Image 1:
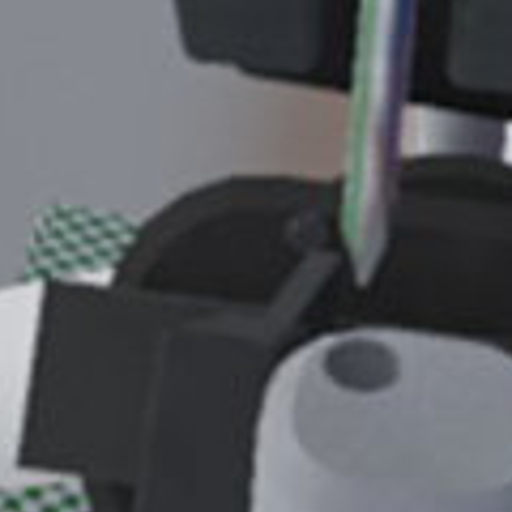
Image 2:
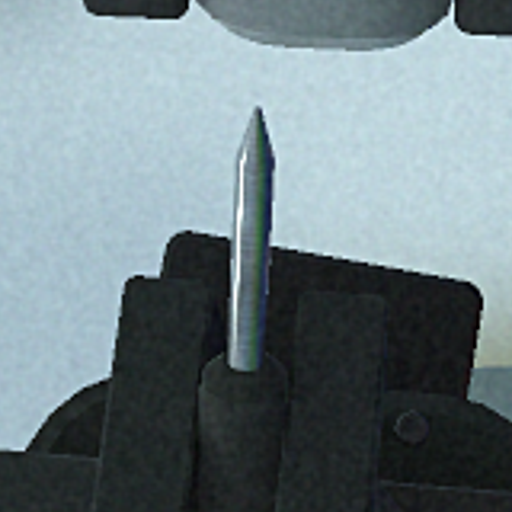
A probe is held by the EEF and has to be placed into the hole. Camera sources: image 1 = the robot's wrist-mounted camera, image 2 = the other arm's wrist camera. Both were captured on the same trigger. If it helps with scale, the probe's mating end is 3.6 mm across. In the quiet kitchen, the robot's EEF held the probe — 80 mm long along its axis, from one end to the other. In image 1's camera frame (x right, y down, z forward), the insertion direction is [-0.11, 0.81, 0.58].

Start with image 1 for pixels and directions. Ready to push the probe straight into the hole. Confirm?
Yes. It's lined up and straight, so guide it straight in.
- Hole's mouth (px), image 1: [362, 364]
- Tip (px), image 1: [362, 282]
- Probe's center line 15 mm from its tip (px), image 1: [377, 119]
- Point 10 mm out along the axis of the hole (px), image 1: [373, 263]
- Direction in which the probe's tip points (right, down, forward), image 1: [-0.10, 0.81, 0.58]
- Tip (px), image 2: [257, 106]
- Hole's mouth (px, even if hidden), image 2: [268, 24]
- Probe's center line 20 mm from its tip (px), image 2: [248, 293]
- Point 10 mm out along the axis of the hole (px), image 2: [264, 124]
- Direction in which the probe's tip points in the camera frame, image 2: [0.08, -0.91, -0.42]
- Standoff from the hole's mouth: 8.5 mm
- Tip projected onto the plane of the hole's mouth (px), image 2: [261, 21]
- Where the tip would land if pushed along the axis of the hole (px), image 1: [353, 368]
